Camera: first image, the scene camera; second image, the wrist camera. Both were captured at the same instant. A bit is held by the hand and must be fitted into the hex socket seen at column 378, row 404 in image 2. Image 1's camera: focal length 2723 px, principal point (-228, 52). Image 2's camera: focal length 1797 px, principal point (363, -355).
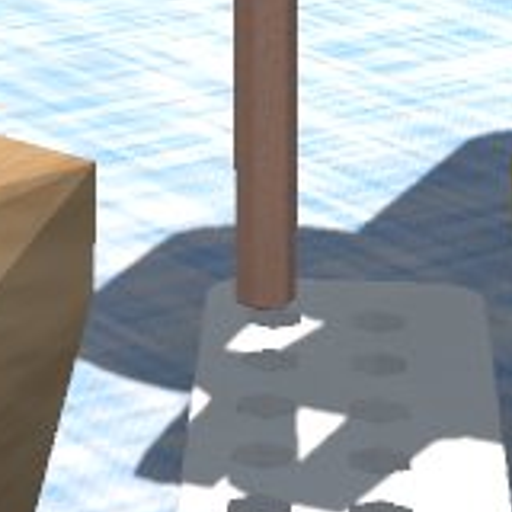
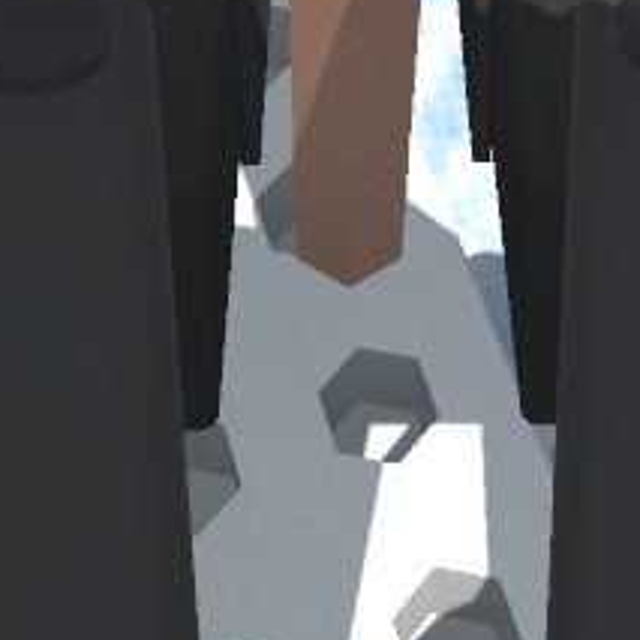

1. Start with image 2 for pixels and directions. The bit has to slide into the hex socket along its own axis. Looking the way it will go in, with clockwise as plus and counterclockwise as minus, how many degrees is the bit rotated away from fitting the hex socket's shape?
+18°

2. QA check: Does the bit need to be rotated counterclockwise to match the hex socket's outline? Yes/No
Yes

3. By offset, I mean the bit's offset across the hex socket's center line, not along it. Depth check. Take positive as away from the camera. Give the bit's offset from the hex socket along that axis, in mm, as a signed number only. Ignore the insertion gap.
+7.8

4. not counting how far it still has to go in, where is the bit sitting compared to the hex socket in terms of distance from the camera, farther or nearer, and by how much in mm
farther, 7.8 mm

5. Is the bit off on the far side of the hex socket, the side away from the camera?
Yes

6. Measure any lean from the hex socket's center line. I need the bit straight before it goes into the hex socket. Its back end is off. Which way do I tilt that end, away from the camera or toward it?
Away from the camera.

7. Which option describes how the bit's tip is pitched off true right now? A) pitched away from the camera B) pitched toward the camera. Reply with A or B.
A

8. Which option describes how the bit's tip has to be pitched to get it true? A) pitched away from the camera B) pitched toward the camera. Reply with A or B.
B

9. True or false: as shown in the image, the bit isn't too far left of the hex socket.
False

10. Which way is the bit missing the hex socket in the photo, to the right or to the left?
It's missing it to the left.

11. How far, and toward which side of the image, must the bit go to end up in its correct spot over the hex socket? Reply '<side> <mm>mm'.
right 2.0mm
